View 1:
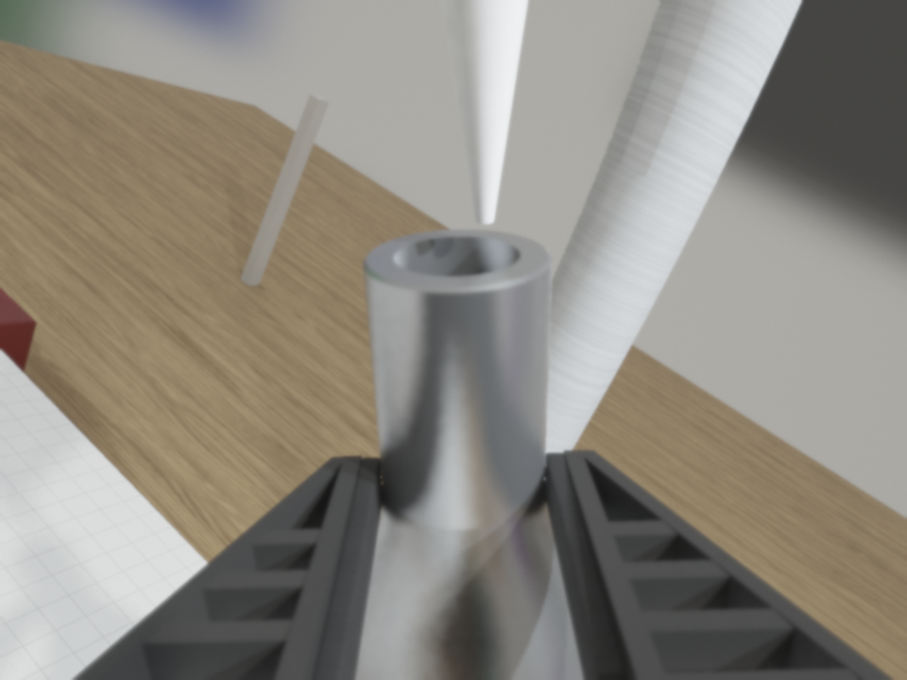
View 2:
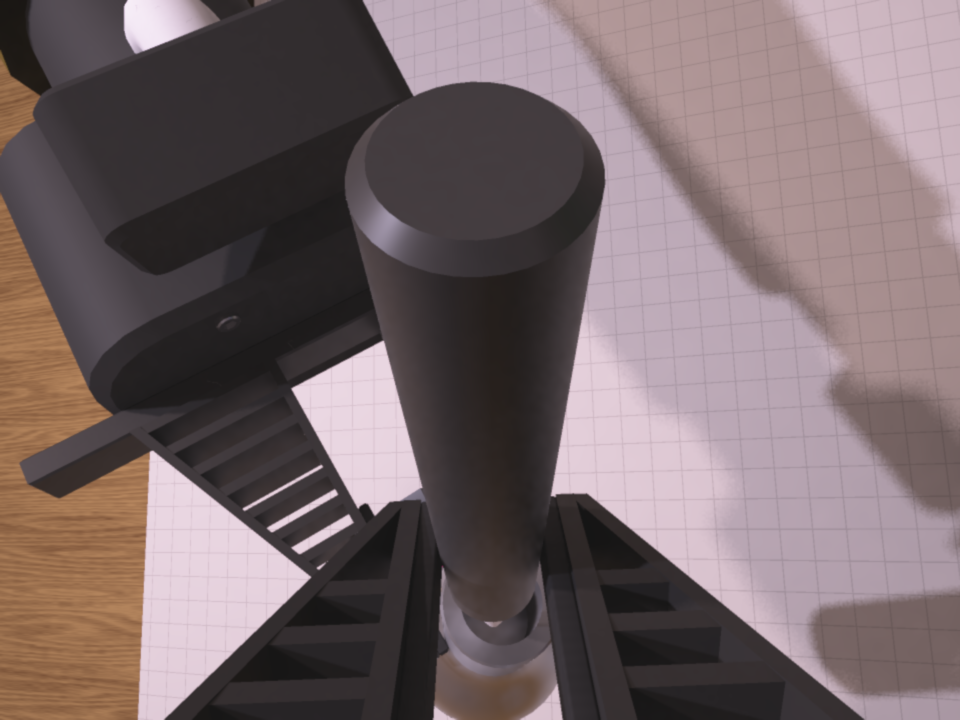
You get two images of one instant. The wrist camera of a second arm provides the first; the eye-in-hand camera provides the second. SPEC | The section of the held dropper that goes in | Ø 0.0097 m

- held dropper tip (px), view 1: [484, 220]
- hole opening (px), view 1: [457, 254]
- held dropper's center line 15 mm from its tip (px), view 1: [484, 72]
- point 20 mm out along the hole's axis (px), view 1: [451, 51]
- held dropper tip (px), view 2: [493, 620]
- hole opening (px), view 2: [501, 601]
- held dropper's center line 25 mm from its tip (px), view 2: [491, 582]
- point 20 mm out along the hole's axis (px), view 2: [509, 581]
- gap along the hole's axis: 3.1 mm
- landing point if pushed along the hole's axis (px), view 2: [492, 622]
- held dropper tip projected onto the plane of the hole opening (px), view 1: [484, 248]
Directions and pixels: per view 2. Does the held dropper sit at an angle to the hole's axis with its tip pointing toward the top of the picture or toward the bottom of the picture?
down
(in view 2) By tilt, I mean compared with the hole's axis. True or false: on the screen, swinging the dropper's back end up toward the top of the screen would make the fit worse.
True
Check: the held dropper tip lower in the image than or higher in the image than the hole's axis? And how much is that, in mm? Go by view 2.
3.3 mm lower
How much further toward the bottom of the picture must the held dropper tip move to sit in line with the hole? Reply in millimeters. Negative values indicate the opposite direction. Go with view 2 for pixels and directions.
-3.3
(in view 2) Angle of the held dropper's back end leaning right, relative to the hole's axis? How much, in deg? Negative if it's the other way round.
-3
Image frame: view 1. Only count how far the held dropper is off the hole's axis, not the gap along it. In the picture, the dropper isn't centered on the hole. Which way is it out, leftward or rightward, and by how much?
Rightward, 3.0 mm
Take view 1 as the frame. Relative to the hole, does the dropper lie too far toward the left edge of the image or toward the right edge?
It lies too far toward the right edge.
